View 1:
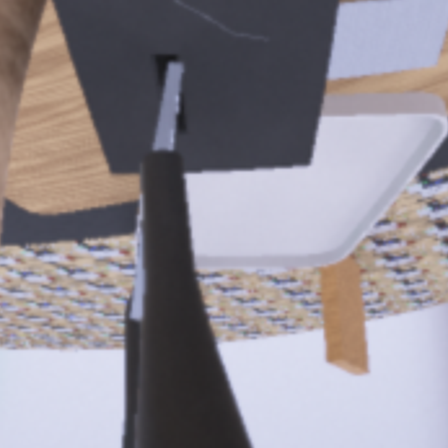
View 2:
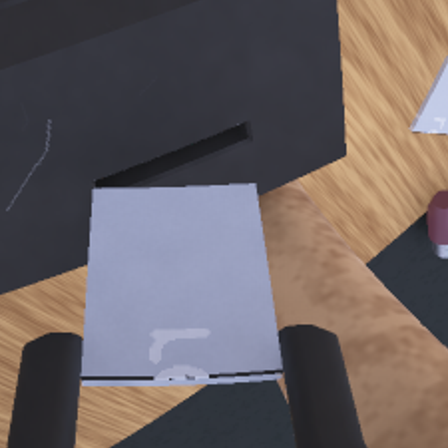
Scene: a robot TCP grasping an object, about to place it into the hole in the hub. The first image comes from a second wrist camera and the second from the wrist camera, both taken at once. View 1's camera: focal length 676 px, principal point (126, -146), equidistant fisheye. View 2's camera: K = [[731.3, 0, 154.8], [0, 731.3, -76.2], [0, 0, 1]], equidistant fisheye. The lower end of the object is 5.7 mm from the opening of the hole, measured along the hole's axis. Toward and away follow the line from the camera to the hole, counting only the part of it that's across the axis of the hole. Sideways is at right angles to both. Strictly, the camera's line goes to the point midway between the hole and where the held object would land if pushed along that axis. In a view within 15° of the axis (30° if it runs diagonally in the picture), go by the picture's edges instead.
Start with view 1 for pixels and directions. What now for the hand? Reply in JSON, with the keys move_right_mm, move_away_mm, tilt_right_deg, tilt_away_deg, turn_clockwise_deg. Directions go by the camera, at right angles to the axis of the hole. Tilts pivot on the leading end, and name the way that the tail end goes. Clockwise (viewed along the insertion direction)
{"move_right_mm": 0.3, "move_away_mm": 2.2, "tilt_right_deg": 5, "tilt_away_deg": 20, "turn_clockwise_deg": -9}
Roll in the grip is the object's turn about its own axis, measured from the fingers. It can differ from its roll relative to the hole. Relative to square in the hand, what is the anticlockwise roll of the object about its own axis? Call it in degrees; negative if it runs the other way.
0
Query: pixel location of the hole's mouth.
(171, 98)
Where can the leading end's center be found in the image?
(169, 120)
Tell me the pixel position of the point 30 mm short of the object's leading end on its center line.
(144, 261)
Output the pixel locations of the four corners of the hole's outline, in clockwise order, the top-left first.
(154, 56), (176, 56), (186, 133), (167, 133)
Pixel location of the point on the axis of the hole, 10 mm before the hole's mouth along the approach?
(170, 149)
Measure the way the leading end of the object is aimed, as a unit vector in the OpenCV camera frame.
[0.15, -0.31, 0.94]
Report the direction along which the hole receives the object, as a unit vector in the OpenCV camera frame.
[0.06, -0.61, 0.79]
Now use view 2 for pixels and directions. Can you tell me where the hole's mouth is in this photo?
(174, 162)
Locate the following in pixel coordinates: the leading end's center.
(174, 190)
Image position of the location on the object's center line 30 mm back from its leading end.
(181, 368)
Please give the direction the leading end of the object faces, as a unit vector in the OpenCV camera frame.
[-0.01, -0.47, 0.88]
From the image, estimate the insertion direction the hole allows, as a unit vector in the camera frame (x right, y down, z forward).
[-0.33, -0.33, 0.88]
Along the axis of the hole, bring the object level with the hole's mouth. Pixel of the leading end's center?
(161, 167)
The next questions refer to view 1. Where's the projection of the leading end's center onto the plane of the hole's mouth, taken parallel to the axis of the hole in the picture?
(170, 91)
